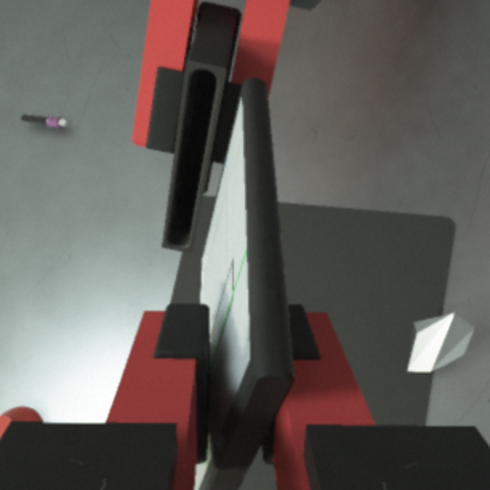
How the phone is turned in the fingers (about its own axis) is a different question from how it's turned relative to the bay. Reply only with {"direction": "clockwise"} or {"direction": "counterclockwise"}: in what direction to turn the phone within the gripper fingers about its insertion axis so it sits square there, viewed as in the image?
{"direction": "counterclockwise"}
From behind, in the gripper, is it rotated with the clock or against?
with
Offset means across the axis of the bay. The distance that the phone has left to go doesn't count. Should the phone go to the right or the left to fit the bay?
It should go to the left.
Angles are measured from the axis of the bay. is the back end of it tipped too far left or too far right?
right
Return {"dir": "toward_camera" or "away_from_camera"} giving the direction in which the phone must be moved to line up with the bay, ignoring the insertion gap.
{"dir": "away_from_camera"}
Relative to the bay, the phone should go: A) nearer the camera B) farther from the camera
B
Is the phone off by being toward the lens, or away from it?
Toward the lens, 6.8 mm.
